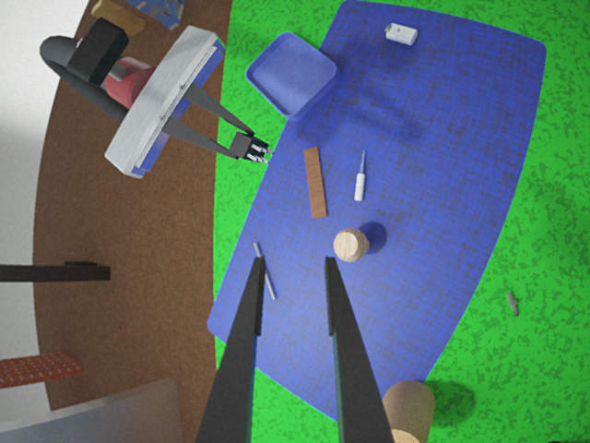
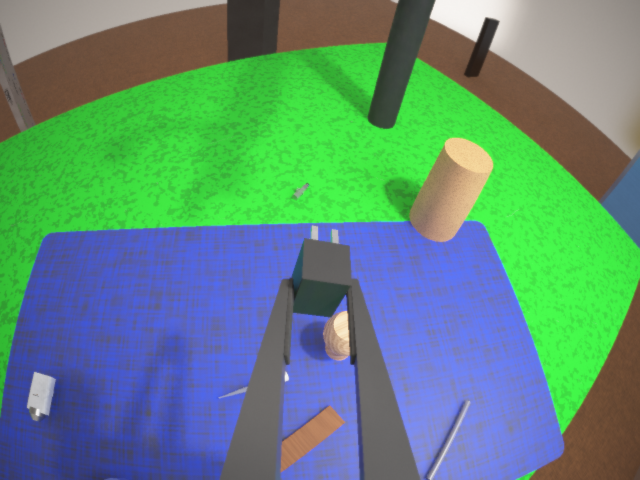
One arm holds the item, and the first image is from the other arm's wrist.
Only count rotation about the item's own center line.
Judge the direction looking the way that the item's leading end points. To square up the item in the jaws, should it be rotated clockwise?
No

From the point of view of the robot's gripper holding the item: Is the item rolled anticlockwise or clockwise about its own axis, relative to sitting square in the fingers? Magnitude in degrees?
Clockwise, 14°

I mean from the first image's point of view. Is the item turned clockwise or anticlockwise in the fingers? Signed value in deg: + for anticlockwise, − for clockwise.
14

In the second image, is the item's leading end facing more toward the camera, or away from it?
Away
